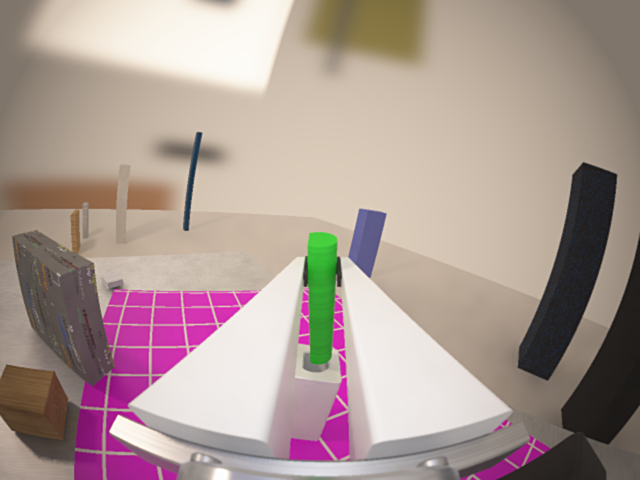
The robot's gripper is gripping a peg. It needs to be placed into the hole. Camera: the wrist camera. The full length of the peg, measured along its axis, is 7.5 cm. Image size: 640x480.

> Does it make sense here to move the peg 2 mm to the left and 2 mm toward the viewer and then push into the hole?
No. Swing the peg's top 9.0° to the right and 13.0° away from the viewer, pivoting on its tip. Then make that move, and slide it straight in.
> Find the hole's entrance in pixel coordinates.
(313, 361)
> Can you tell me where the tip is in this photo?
(318, 354)
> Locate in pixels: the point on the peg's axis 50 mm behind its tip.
(318, 286)
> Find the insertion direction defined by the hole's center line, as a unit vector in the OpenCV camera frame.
[-0.20, 0.96, 0.21]
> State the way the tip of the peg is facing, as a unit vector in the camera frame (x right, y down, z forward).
[-0.01, 0.91, 0.41]
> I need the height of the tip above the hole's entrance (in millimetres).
4 mm
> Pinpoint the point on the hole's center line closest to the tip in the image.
(314, 356)
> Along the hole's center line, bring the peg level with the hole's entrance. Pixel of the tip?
(317, 359)
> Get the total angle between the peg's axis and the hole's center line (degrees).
15.8°
